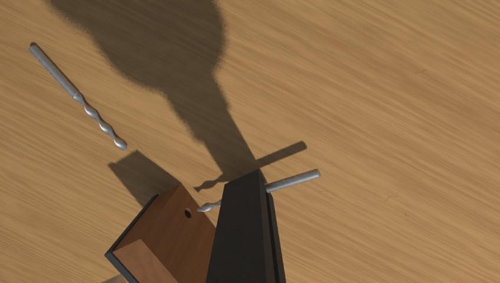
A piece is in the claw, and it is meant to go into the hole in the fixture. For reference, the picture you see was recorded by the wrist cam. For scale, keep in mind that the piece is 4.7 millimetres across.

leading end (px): (199, 209)
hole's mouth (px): (188, 213)
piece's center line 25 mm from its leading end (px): (236, 197)
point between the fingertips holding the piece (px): (248, 190)
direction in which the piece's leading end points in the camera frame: [-0.87, 0.33, 0.38]
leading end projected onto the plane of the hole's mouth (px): (189, 214)
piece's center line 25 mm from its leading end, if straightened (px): (235, 192)
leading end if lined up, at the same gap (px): (198, 208)

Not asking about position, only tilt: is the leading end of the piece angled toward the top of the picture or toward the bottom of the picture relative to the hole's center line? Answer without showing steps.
up

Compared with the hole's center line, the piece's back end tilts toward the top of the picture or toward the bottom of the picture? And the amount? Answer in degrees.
7° down

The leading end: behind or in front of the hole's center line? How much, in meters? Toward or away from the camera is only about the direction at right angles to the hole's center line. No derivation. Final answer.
0.0007 m behind

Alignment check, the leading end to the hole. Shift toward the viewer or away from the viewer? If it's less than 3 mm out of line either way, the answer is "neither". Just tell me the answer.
neither
